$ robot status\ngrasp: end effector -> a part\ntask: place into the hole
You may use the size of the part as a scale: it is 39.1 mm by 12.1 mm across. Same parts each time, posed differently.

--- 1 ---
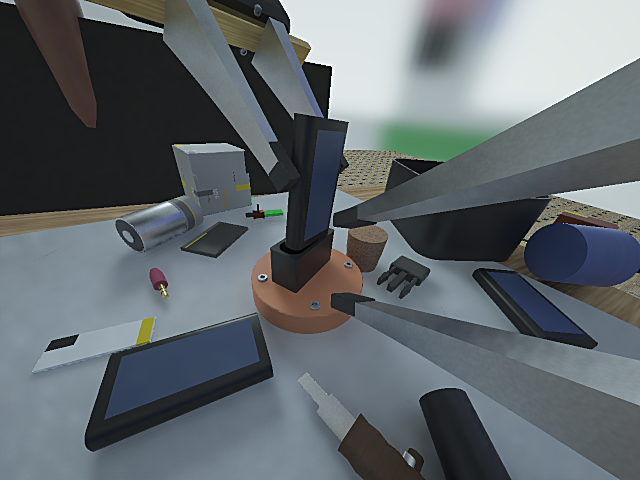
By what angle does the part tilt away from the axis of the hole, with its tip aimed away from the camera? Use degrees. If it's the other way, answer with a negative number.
-1.7
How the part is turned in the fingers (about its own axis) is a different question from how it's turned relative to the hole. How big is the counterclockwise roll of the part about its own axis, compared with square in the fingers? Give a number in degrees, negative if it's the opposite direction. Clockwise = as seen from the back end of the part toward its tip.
3.0
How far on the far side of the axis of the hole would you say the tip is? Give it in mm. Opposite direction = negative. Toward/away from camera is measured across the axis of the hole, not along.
-2
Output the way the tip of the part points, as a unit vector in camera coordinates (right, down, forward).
[-0.14, 0.84, 0.53]

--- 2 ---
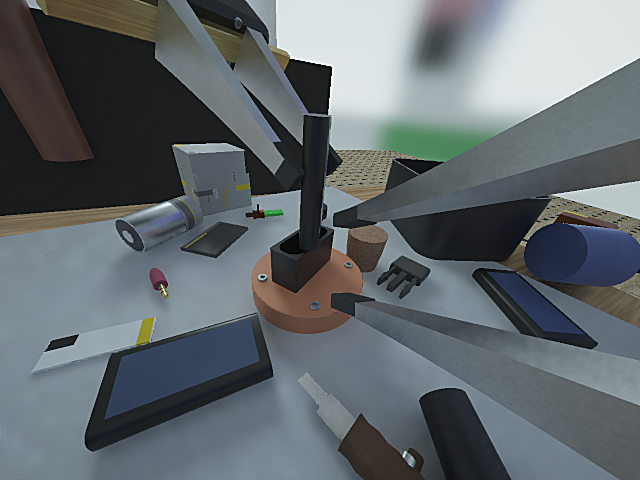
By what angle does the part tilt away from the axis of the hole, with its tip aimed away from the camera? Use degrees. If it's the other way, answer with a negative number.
0.0
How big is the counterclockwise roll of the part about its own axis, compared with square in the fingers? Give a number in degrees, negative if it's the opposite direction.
26.5
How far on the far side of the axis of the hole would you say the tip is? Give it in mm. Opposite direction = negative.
1
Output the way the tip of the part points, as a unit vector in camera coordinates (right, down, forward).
[-0.08, 0.83, 0.56]

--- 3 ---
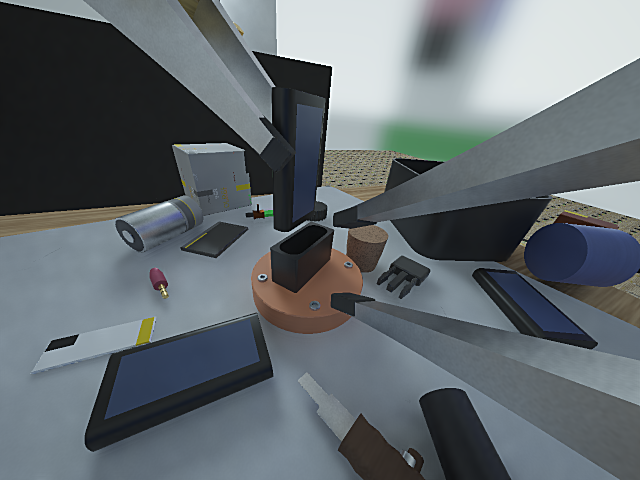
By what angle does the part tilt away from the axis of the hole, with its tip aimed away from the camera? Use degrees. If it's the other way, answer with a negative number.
-1.7
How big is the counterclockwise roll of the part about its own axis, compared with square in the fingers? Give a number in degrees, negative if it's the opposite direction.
-12.8
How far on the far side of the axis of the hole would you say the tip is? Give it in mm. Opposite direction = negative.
5
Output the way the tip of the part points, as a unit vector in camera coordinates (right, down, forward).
[-0.10, 0.84, 0.53]

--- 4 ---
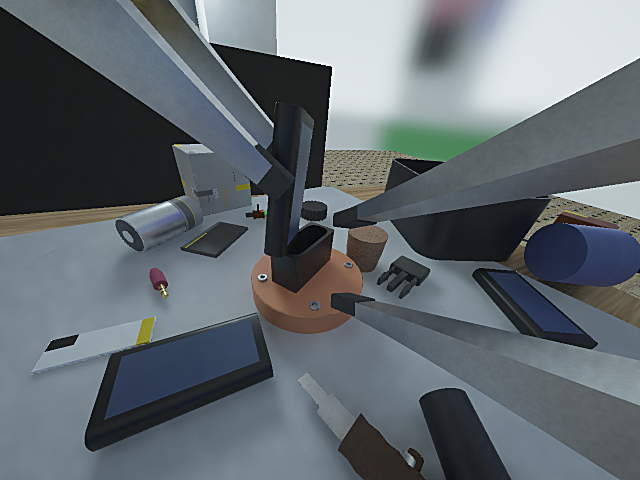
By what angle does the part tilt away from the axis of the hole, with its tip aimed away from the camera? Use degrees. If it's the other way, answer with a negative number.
-9.1
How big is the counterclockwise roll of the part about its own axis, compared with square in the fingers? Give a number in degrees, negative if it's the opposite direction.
-7.2
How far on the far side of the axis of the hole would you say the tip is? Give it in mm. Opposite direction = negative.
-13
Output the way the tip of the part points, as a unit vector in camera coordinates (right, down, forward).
[-0.17, 0.90, 0.40]

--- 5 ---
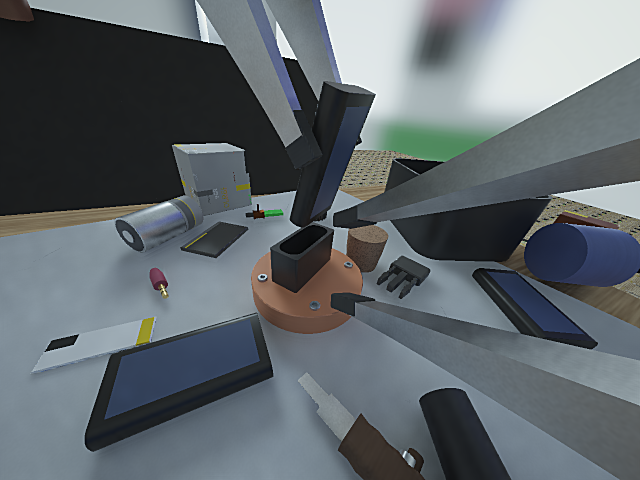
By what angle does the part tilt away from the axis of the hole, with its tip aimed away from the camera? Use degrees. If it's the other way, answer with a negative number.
11.2
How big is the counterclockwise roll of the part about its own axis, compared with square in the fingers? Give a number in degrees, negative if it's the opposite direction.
0.0
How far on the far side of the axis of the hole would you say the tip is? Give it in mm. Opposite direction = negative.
6
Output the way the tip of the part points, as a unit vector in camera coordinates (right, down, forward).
[-0.28, 0.68, 0.68]

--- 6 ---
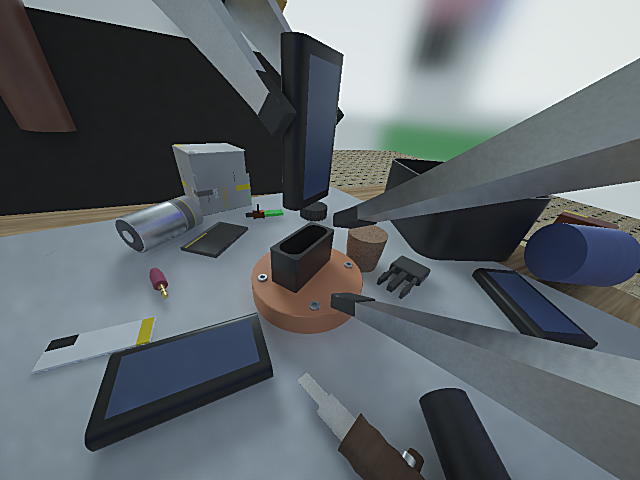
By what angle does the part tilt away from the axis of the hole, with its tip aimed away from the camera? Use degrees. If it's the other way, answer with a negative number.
0.0
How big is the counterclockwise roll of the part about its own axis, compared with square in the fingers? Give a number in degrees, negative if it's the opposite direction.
0.0
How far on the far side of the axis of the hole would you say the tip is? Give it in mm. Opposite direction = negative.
0
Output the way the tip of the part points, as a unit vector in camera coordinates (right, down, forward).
[-0.08, 0.83, 0.56]

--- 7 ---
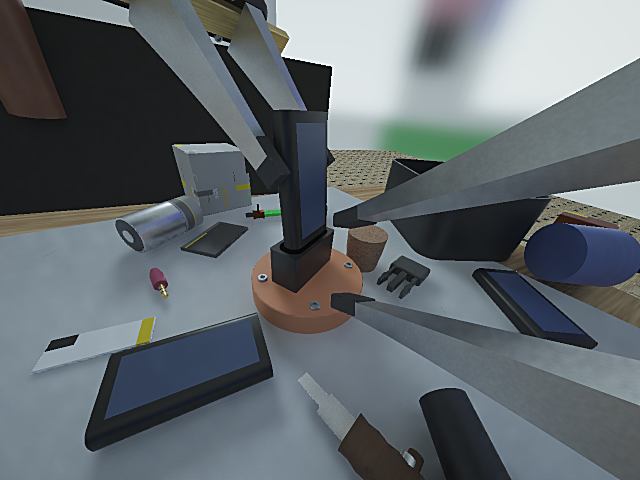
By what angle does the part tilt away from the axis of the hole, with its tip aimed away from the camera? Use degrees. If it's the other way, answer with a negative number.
-3.1
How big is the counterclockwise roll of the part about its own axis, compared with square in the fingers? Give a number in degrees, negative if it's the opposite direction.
0.0
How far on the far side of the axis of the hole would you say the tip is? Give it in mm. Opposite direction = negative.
-3
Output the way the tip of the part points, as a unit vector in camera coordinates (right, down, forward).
[0.01, 0.86, 0.51]

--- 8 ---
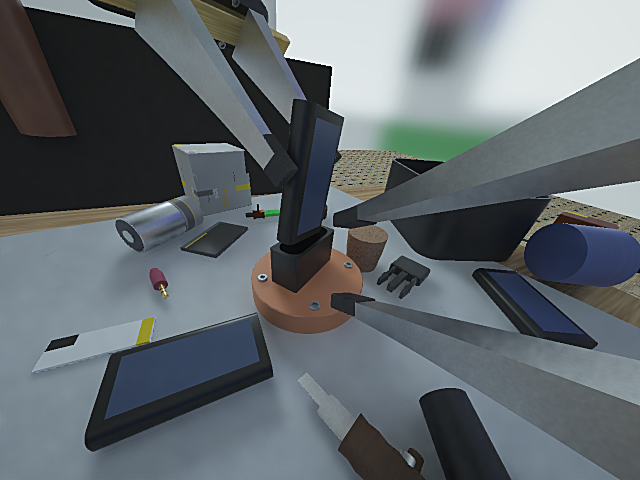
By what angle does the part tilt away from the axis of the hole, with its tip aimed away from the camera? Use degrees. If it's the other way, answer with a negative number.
-6.4
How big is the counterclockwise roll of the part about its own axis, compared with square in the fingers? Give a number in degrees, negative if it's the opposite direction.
-0.6
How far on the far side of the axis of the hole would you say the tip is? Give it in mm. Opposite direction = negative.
-5
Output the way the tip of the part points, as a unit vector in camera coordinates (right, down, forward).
[-0.20, 0.87, 0.45]
